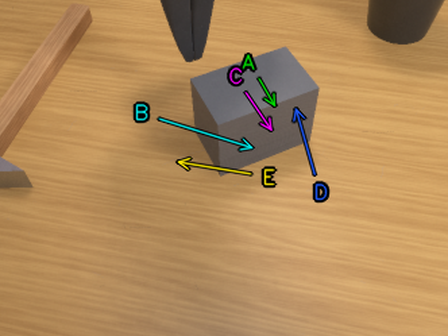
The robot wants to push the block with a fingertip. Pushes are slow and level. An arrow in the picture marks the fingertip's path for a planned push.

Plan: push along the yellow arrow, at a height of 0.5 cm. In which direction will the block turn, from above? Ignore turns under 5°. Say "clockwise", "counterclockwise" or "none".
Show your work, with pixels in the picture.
The push goes from (250, 173) to (178, 162).
In the picture, it goes mostly left.
The center of mass is at (253, 111). Projected to the push's height, it's at (252, 132).
The push's line passes below the center of mass.
Pushing left, below the center of mass, turns it clockwise.
Answer: clockwise
